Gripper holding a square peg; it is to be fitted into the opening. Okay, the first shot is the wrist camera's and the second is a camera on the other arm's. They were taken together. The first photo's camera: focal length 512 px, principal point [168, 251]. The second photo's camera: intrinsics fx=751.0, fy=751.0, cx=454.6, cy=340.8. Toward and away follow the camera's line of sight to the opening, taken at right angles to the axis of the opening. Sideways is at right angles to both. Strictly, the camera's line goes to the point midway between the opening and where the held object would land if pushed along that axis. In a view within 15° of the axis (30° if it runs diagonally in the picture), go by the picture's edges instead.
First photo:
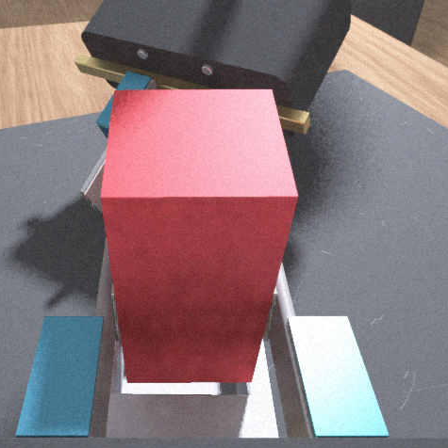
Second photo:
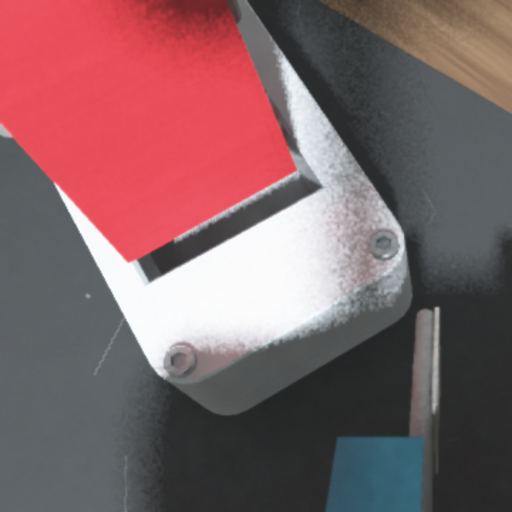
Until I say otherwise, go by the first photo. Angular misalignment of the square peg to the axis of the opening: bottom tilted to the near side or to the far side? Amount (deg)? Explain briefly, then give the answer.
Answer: If it were straight, the square peg would be seen about 40° from end-on
It's seen about 33° from end-on
Its top leans 40 - 33 = 7° to the near side, so its bottom points to the far side
Final answer: Far side, 7°

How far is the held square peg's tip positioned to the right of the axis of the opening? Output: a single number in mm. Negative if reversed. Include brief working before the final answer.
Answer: Bottom at [187, 329], opening at [180, 339]
Gap along the axis ≈ 4.4 mm
Pushed straight in, it lands at [187, 338]
Its miss has a component of 7.1 px right
Scale that way ≈ 2.94 px/mm
Offset = 7.1 / 2.94 = 2.4 mm
Final answer: 2.4

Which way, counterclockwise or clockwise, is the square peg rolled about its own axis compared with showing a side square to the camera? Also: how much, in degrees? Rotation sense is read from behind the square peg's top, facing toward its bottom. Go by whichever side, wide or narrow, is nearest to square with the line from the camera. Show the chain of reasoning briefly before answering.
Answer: Across its bottom, its midline runs from [130, 330] to [245, 329]
Square to the camera, that would run from [130, 327] to [245, 332]
So it's rolled about 3° counterclockwise
Final answer: Counterclockwise, 3°

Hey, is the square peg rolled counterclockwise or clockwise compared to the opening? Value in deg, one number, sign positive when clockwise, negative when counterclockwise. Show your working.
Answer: Across its bottom, its midline runs from [130, 330] to [245, 329]
Matched to the opening, that would run from [130, 329] to [245, 330]
So it's rolled about 1° counterclockwise
Final answer: -1

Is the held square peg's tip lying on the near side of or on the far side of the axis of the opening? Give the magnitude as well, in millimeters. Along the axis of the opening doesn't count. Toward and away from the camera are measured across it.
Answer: Far side, 0.6 mm
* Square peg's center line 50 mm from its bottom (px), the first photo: [192, 226]
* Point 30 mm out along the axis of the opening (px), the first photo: [181, 275]
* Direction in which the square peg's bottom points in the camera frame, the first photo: [0.01, 0.66, 0.75]
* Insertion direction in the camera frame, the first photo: [0.00, 0.76, 0.66]
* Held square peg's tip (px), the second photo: [176, 154]
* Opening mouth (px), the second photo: [192, 158]
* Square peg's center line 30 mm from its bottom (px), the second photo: [108, 45]
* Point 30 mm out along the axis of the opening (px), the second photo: [138, 69]
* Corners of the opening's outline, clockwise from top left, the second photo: [66, 133], [234, 50], [322, 184], [147, 280]
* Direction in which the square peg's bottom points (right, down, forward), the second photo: [0.07, 0.42, 0.91]
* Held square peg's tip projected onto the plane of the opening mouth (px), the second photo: [183, 165]

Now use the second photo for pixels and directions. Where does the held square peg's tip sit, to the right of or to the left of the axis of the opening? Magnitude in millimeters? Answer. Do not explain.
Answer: Left, 2.4 mm

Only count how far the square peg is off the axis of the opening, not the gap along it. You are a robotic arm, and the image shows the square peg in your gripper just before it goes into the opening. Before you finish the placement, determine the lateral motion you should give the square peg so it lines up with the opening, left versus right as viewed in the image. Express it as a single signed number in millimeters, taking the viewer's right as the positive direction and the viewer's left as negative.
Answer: +2.4 mm
